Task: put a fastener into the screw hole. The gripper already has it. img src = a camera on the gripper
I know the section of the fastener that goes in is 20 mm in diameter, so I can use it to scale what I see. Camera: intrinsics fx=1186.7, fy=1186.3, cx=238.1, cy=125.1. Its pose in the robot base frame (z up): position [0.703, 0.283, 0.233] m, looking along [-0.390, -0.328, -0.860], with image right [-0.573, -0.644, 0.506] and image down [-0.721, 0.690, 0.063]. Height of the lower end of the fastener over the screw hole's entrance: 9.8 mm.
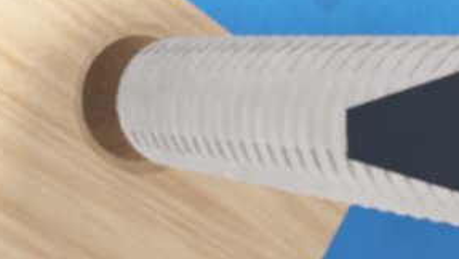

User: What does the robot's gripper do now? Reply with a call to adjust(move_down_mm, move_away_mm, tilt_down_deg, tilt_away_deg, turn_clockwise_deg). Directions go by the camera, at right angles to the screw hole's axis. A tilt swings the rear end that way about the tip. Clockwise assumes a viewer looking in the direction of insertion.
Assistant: adjust(0.0, 0.1, 0, 0, 0)
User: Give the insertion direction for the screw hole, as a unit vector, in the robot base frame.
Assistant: [0.00, 0.00, -1.00]
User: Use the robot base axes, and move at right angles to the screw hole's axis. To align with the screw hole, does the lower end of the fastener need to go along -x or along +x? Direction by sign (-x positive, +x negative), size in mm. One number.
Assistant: 0.1
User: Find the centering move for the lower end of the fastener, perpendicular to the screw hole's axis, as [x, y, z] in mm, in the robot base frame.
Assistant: [-0.1, 0.0, 0.0]
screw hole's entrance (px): (145, 98)
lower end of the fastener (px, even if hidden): (173, 101)
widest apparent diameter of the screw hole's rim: 128 px
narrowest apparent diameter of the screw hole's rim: 115 px
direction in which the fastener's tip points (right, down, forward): [-0.51, -0.06, 0.86]
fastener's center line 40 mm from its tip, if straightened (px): (321, 115)
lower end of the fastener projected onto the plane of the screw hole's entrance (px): (145, 98)
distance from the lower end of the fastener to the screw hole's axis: 0.1 mm
